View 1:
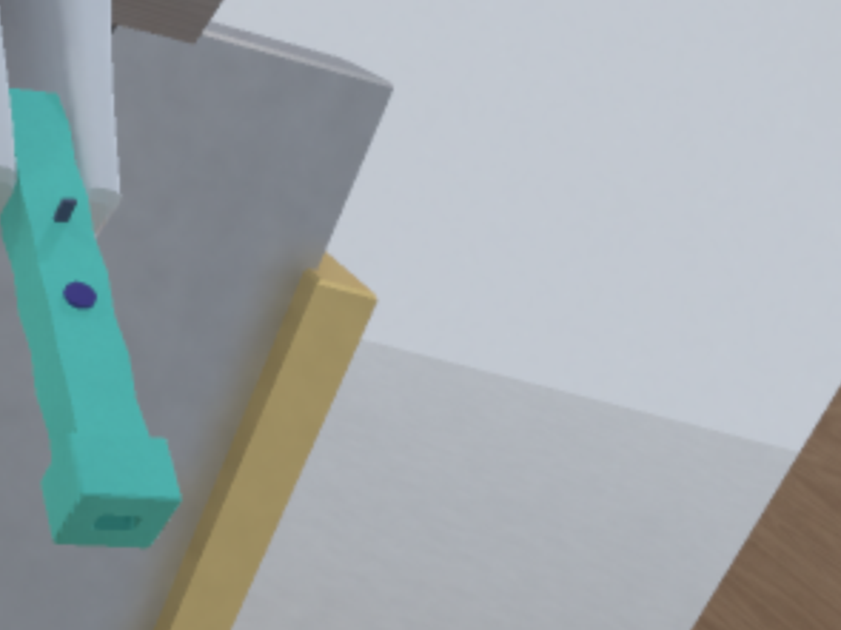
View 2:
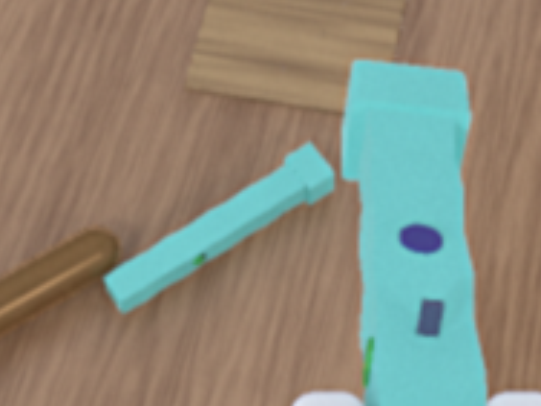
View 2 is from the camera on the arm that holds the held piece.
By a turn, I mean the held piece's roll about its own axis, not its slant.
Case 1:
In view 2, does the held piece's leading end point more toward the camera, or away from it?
Away
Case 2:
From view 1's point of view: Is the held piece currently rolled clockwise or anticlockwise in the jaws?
Anticlockwise
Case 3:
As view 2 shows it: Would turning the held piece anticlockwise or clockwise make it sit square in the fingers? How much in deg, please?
7.6° anticlockwise
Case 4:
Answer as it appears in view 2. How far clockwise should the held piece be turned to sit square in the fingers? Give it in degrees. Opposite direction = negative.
-7.6
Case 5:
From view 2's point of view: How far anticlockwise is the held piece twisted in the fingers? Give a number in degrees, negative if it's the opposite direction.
-7.6
